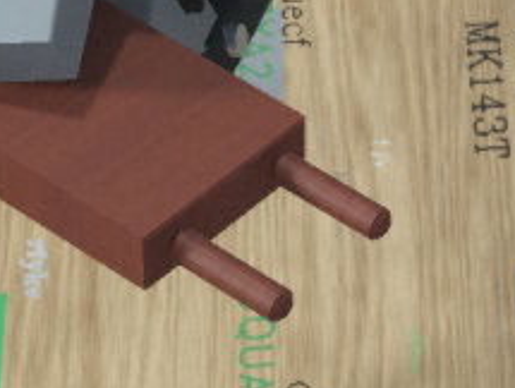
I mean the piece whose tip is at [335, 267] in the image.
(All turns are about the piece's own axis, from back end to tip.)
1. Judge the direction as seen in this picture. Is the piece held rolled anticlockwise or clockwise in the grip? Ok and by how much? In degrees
Clockwise, 23.6°

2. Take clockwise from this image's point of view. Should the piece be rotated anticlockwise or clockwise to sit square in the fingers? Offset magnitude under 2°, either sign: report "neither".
Anticlockwise
